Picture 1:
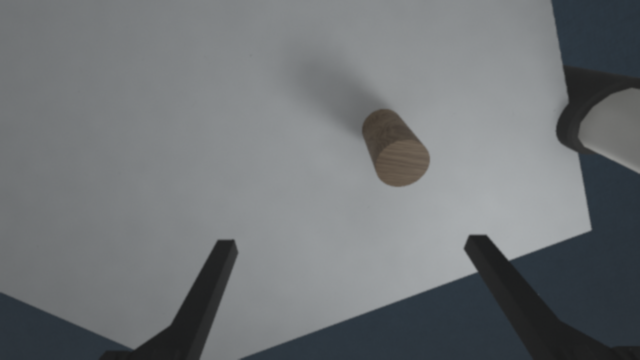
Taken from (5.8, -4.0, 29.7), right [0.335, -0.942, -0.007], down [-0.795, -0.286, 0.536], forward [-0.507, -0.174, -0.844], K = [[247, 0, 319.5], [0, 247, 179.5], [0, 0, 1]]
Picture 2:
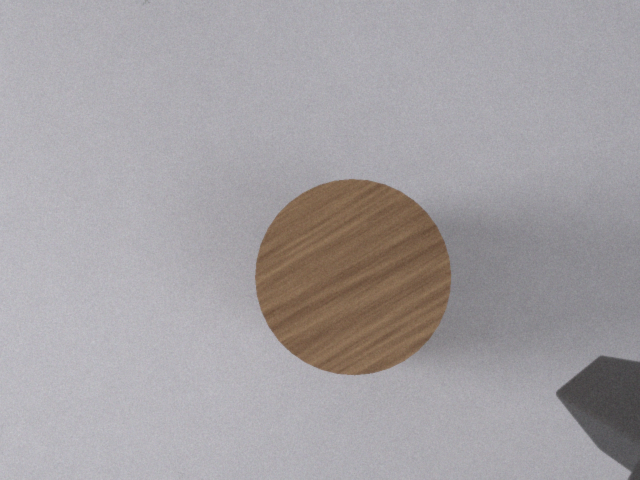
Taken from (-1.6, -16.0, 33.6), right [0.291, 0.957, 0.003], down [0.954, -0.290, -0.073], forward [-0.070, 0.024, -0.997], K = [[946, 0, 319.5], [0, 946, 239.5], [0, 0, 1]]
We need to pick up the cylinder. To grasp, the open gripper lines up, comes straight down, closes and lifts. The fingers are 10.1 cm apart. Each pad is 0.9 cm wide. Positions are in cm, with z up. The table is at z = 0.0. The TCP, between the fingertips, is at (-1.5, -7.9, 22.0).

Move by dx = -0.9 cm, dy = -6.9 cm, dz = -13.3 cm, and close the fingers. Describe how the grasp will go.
It's held firmly, and lifts cleanly.
